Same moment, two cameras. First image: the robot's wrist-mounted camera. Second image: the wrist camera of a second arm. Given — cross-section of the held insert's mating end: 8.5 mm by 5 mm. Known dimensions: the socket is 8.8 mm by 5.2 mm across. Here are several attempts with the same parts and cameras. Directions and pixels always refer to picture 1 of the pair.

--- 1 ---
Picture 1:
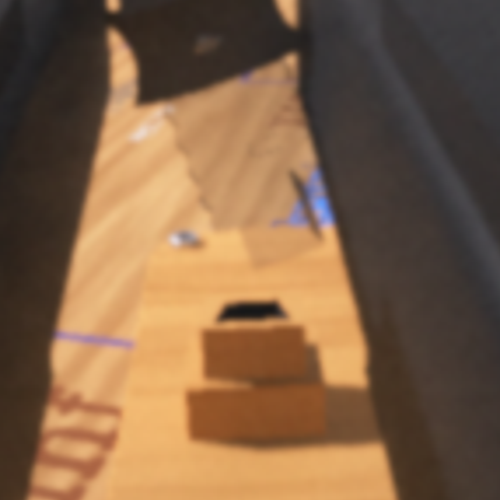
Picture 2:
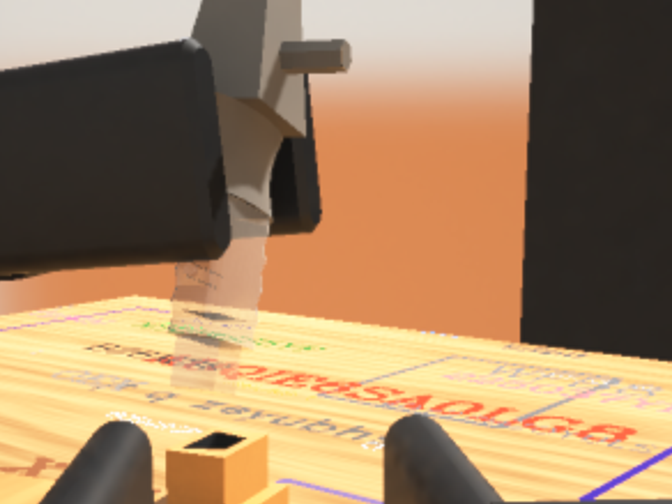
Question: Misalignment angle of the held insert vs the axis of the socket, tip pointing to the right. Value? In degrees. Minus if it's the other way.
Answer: 17
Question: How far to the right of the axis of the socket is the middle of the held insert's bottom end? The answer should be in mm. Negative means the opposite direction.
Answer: 4.4
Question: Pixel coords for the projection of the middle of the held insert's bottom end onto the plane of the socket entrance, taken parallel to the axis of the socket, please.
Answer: (290, 305)
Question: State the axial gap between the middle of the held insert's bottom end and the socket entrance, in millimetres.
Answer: 7.2 mm

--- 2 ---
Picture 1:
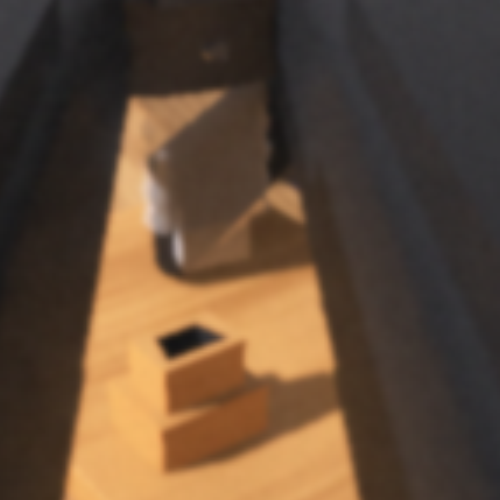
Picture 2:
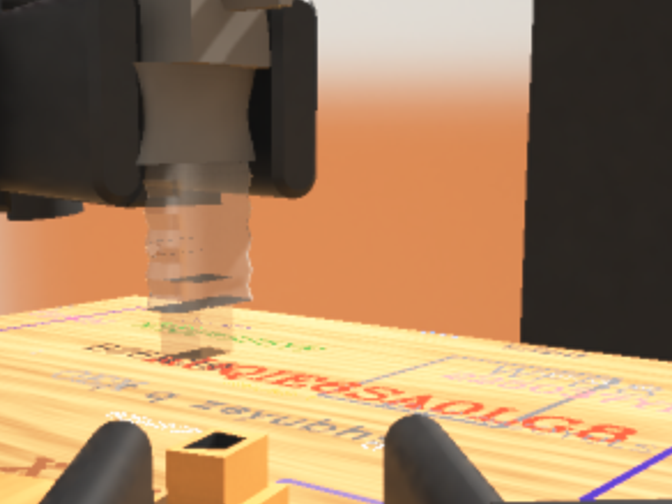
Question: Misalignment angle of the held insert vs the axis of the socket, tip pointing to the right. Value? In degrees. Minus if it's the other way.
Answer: 0
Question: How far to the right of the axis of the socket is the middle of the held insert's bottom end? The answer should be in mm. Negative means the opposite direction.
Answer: 2.6
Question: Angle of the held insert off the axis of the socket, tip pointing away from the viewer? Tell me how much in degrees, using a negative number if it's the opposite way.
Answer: 0
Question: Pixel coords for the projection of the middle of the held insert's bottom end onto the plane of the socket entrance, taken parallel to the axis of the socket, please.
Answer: (208, 334)
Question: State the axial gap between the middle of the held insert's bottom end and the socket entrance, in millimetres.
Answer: 11.3 mm
